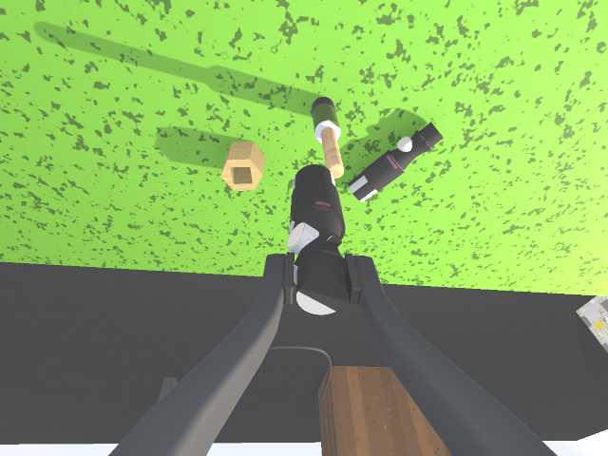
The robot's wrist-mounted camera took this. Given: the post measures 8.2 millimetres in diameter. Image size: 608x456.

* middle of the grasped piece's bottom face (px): (314, 183)
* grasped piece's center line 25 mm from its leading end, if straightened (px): (317, 220)

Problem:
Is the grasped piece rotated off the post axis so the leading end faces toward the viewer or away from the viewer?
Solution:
away
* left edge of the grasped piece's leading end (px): (294, 186)
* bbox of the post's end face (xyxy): [328, 165, 342, 178]
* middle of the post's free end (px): (335, 172)
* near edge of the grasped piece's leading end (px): (310, 164)
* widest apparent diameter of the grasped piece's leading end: 41 px
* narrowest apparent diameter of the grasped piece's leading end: 37 px
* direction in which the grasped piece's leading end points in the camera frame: [0.00, -0.55, 0.83]
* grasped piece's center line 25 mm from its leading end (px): (316, 211)
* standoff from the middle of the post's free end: 9 mm

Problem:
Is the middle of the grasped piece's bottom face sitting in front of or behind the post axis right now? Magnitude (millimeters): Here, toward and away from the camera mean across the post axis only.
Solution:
2 mm in front
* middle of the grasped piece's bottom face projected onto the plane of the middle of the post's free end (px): (312, 171)
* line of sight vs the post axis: 34 deg
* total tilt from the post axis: 10 deg
